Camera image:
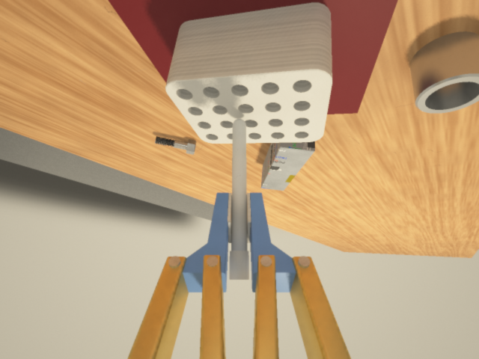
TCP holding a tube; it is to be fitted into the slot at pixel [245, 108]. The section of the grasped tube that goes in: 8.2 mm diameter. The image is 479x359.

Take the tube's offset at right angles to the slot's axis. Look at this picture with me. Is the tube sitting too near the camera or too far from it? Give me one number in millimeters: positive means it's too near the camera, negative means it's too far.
-9 mm

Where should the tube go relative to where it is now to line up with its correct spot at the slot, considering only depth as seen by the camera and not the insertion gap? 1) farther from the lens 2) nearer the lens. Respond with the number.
2

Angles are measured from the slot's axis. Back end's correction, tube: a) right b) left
b

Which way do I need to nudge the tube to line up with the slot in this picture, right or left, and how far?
Right, 3 mm
